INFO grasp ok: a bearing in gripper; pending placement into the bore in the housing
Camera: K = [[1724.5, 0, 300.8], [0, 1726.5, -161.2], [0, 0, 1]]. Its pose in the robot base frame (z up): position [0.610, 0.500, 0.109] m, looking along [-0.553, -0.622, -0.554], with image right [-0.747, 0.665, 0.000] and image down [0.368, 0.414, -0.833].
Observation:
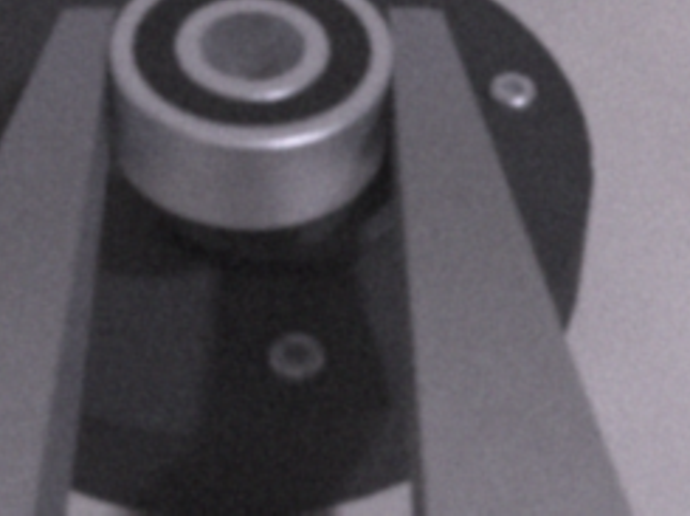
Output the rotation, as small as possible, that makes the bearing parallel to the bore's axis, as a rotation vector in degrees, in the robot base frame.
[2, 2, 0]

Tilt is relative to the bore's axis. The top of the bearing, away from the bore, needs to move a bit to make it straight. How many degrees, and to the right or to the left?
2.7° to the left

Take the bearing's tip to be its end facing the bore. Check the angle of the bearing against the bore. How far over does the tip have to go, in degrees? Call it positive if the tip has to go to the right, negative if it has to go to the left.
+2.7°

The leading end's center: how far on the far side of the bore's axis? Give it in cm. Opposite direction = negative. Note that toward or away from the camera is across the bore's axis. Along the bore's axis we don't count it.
-1.37

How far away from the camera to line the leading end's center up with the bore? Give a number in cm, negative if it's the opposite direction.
1.37

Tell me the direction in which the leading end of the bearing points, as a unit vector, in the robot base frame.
[0.03, -0.03, -1.00]

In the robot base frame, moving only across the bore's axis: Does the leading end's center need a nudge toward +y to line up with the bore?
no
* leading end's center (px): (249, 126)
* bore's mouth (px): (282, 150)
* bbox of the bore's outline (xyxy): [156, 67, 407, 244]
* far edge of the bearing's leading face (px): (248, 37)
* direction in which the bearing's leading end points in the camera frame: [-0.05, 0.83, 0.55]
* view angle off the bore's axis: 46.2°
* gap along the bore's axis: 1.66 cm
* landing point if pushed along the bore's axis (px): (251, 242)
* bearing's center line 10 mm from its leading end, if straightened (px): (247, 50)
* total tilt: 2.7°
